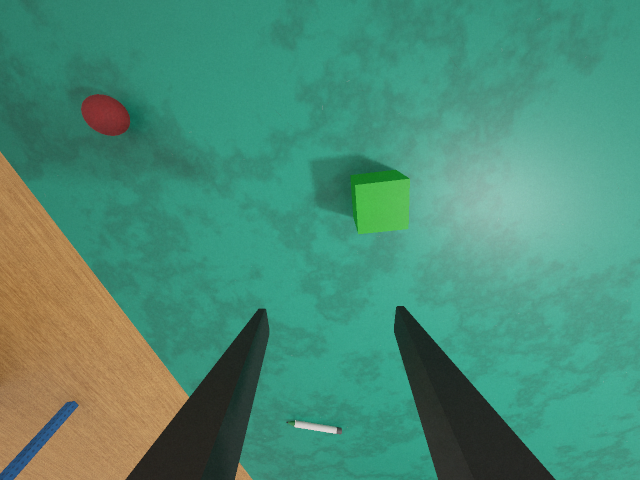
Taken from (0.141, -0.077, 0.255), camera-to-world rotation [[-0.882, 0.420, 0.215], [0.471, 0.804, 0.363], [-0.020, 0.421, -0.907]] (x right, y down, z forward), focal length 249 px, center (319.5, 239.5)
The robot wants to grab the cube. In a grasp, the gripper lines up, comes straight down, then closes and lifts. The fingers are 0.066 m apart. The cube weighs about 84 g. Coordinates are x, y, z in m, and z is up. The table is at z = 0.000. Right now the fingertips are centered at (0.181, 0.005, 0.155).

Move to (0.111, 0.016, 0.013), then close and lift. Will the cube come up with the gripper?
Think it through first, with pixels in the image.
Open fingertips: (362, 200) and (429, 198)
Their height above the table: 0.013 m
Way in: a finger hits the cube at (367, 218).
Answer: No.
